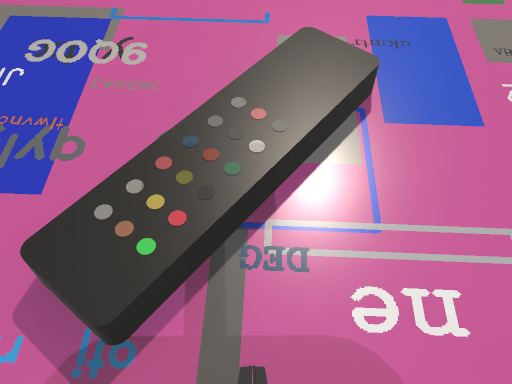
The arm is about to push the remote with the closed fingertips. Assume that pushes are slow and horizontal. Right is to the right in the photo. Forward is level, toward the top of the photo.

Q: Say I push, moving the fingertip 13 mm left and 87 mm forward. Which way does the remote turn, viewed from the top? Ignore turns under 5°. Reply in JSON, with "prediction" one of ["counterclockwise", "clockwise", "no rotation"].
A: {"prediction": "clockwise"}

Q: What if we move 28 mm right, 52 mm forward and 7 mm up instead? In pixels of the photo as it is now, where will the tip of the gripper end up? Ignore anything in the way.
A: (323, 231)

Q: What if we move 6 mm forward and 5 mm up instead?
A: (252, 348)

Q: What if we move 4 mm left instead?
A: (241, 372)
